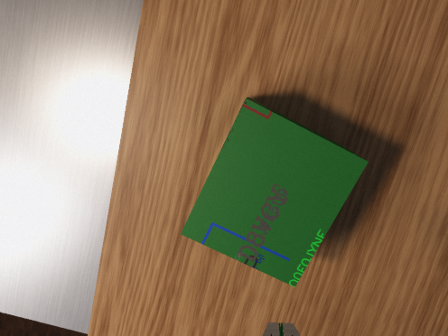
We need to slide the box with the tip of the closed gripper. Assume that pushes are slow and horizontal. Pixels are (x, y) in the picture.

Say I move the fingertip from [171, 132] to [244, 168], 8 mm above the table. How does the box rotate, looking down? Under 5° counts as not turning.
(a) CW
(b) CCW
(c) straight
c
